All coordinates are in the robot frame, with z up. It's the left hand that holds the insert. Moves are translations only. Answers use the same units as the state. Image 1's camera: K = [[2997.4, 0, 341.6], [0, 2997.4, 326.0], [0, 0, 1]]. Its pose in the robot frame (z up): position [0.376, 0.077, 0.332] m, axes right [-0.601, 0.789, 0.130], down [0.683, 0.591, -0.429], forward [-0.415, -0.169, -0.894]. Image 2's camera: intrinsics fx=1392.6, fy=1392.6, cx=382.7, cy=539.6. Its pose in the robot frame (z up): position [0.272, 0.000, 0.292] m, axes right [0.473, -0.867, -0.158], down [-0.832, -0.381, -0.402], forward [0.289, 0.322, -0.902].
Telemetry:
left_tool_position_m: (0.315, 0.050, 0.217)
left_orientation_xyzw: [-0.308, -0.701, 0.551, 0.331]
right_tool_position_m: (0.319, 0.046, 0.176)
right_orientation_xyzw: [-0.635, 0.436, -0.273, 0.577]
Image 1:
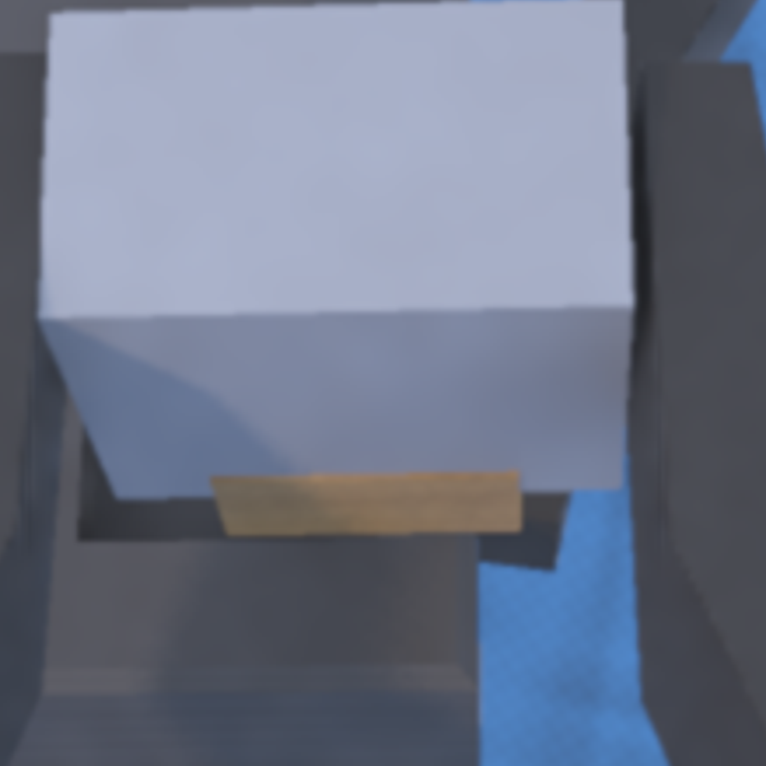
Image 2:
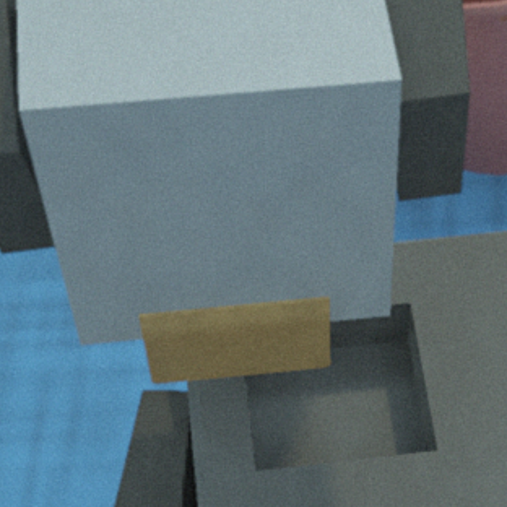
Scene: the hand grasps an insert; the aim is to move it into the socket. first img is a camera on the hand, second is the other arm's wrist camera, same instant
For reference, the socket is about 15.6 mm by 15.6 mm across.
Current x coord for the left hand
0.315 m
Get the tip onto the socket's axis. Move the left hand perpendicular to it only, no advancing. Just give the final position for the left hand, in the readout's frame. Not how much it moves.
(0.317, 0.042, 0.216)
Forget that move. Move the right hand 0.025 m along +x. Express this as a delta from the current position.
(0.025, 0.000, 0.000)
